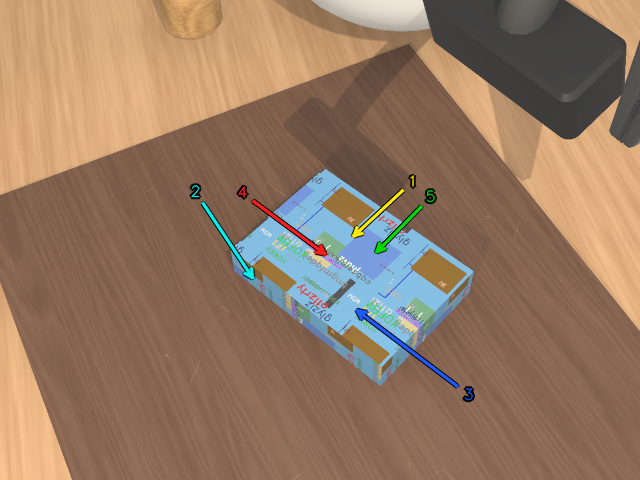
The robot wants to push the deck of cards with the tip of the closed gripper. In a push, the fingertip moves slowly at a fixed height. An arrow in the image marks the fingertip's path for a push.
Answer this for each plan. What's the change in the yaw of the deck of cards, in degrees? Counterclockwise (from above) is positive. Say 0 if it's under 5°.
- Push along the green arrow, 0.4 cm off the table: 0
